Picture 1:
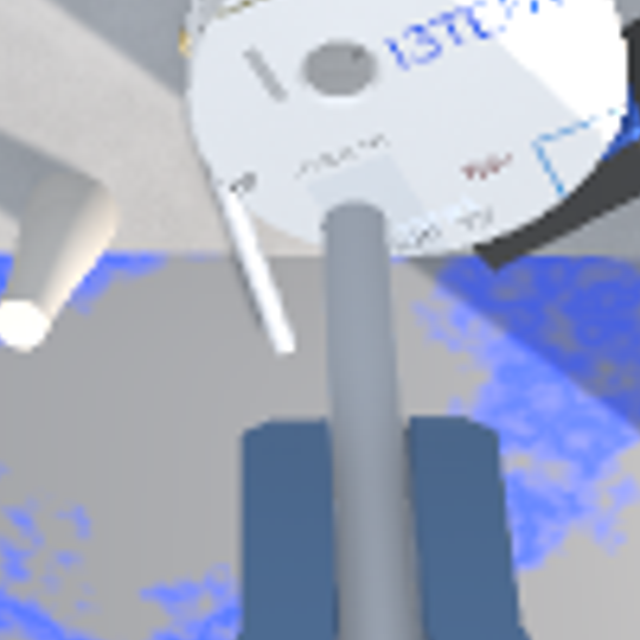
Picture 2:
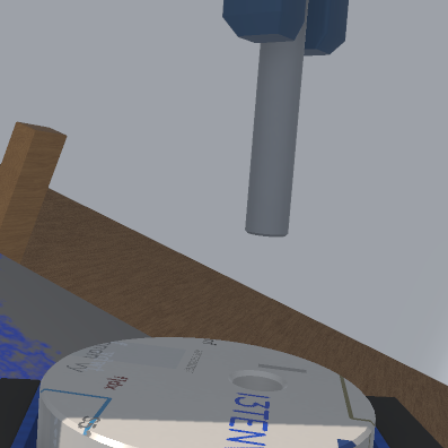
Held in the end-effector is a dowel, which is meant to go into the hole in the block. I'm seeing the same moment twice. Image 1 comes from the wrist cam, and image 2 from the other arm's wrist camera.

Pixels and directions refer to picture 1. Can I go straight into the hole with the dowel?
Yes. It's lined up and straight, so push it straight in.
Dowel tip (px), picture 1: (353, 222)
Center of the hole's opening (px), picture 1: (340, 73)
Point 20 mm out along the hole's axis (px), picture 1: (348, 228)
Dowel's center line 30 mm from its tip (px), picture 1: (370, 516)
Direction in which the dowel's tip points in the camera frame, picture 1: [-0.03, -0.71, 0.70]
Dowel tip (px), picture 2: (266, 234)
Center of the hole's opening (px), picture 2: (257, 380)
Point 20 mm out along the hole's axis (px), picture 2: (270, 227)
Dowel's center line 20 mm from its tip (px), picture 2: (279, 75)
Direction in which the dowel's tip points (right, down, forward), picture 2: [-0.07, 0.99, 0.07]
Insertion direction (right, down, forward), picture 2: [-0.07, 1.00, 0.07]
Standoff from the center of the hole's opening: 19 mm
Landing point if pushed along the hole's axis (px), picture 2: (254, 380)
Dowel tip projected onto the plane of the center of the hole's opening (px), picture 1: (345, 75)
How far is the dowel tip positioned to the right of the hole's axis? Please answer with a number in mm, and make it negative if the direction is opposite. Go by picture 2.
0
